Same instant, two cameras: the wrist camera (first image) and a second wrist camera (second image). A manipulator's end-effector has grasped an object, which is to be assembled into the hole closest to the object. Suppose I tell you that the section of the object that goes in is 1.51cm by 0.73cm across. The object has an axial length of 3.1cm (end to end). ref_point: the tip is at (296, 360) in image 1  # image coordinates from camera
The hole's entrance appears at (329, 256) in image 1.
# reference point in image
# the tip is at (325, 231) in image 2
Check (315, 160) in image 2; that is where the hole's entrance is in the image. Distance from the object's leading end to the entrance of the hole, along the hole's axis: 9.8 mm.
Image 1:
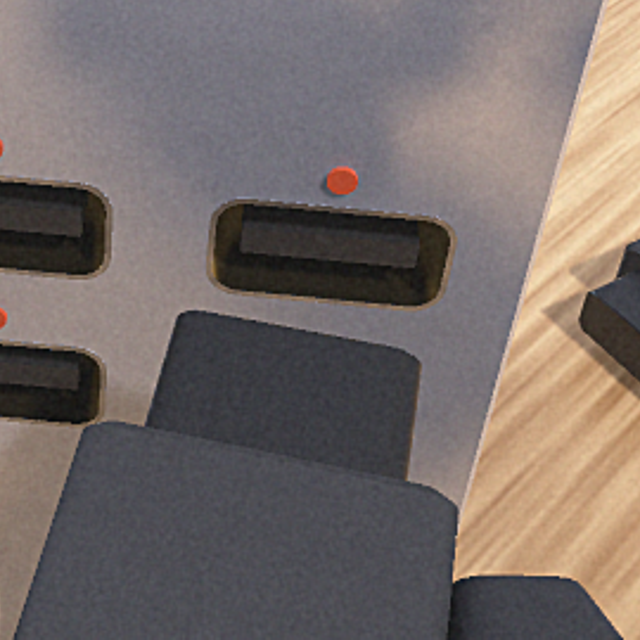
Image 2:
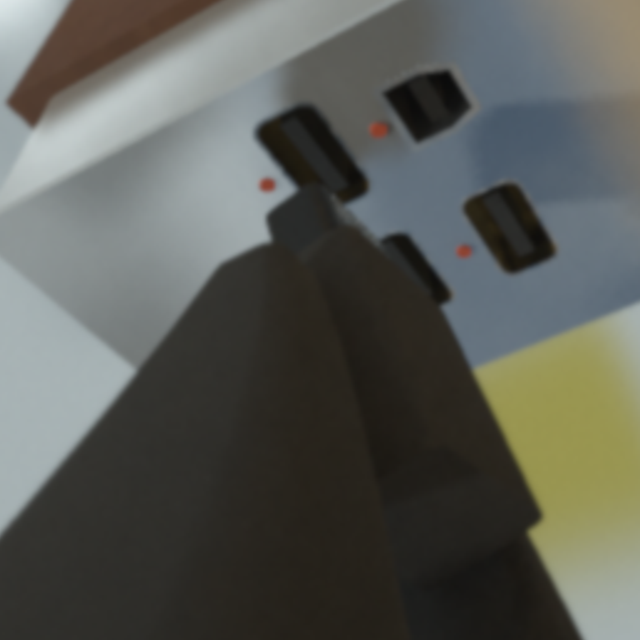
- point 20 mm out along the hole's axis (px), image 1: (335, 502)
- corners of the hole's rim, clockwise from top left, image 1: (218, 200), (455, 222), (435, 308), (210, 287)
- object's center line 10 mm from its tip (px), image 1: (264, 510)
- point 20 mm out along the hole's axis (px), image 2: (316, 292)
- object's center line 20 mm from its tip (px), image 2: (386, 394)
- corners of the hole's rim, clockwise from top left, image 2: (249, 129), (308, 99), (375, 189), (321, 215)
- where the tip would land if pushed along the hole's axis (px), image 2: (324, 173)
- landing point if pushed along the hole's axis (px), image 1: (296, 252)

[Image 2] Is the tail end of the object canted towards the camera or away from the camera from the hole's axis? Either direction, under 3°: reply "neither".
neither

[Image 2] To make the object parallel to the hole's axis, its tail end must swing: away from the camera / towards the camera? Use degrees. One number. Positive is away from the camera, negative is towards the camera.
-2

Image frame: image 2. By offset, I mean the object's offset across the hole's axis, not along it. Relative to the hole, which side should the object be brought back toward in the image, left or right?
Left

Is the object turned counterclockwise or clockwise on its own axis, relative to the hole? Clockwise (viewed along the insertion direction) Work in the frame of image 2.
counterclockwise

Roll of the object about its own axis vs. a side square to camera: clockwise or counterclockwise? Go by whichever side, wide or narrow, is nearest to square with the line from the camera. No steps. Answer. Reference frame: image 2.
counterclockwise

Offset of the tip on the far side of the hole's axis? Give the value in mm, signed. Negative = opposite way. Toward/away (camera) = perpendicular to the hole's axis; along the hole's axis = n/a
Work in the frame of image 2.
2.0

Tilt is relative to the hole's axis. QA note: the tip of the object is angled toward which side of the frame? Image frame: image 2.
Left

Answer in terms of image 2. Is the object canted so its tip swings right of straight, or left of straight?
Left
